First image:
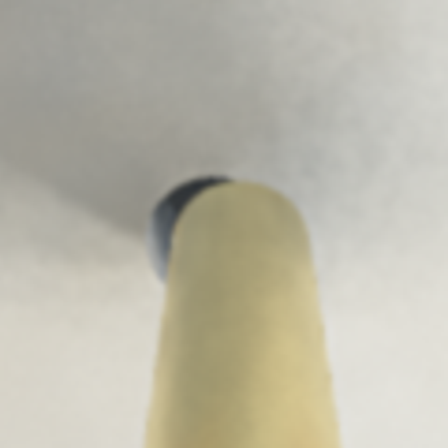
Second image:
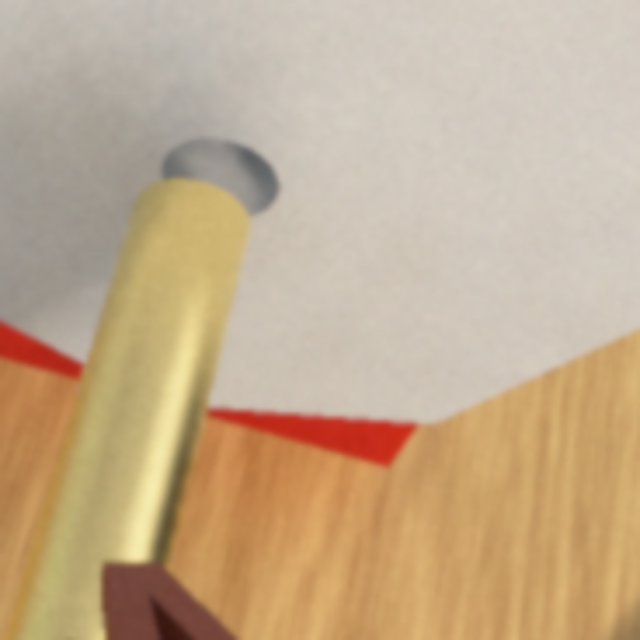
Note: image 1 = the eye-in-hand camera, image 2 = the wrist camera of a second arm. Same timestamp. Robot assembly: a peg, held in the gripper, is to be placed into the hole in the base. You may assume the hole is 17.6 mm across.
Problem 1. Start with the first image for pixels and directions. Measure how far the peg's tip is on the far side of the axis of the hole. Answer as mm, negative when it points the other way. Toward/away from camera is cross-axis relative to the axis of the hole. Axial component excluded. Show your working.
The first image: tip at (241, 248), hole at (213, 242)
The second image: tip at (190, 219), hole at (219, 180)
Let g be the gap along the axis, d the offset away from the first image's camera, and s the offset to the right in the first image
s ≈ 3.6 mm
In the first image it looks 0.5 mm out along the axis: 0.29 g + 0.96 d - 0.03 s = 0.5
In the second image it looks 6.2 mm out along the axis: 0.77 g + 0.05 d - 0.63 s = 6.2
Solving: g = 11.2 mm, d = -2.7 mm
So: -2.7

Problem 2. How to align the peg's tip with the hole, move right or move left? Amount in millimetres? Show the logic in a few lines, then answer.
Tip at (241, 248), hole at (213, 242)
Gap along the axis ≈ 11.1 mm
Pushed straight in, it lands at (241, 223)
Its miss has a component of 27.6 px right
Scale that way ≈ 7.68 px/mm
Offset = 27.6 / 7.68 = 3.6 mm
So: Left, 3.6 mm

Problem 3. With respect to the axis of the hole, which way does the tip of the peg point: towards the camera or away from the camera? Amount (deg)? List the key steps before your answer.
Tip at (241, 248)
50 mm back along its center line: (242, 425)
If it were straight, that would be at (240, 415)
The difference has a component of 9.9 px away from the camera
At about 10.25 px/mm, that's 9.9 / 10.25 = 1.0 mm
Its back end leans asin(1.0 / 50) = 1° that way, so its tip points towards the camera
So: Towards, 1°

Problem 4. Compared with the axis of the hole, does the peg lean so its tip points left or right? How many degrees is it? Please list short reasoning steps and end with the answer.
Tip at (241, 248)
50 mm back along its center line: (242, 425)
If it were straight, that would be at (240, 415)
The difference has a component of 2.5 px right
At about 11.23 px/mm, that's 2.5 / 11.23 = 0.2 mm
Its back end leans asin(0.2 / 50) = 0° that way
So: 0°
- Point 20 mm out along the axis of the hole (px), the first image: (209, 292)
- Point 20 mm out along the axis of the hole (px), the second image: (188, 289)
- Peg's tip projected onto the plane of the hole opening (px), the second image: (208, 159)
